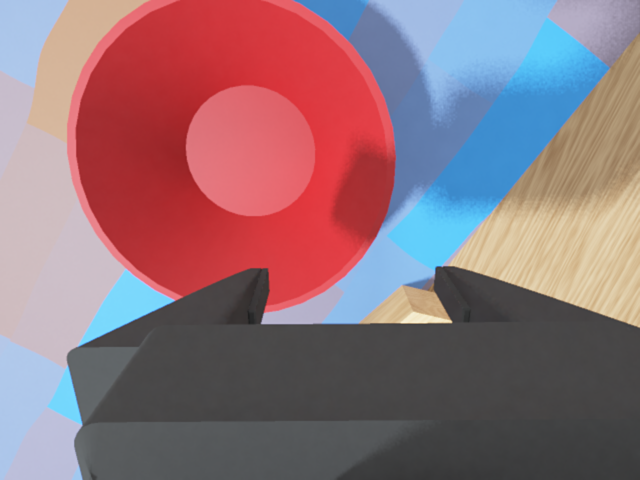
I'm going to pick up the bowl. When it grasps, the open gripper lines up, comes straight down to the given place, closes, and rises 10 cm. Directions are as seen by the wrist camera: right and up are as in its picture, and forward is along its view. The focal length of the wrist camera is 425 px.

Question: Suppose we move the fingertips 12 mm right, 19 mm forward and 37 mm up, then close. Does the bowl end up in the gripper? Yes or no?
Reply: No

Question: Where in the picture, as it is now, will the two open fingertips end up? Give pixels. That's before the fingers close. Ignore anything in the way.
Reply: (304, 185) and (451, 184)

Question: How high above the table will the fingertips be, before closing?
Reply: 58 mm

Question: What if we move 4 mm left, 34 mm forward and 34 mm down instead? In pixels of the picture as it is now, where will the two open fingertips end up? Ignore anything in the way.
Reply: (269, 348) and (404, 347)

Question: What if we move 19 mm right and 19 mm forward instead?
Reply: (321, 275) and (468, 273)

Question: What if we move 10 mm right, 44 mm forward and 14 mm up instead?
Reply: (301, 240) and (429, 239)
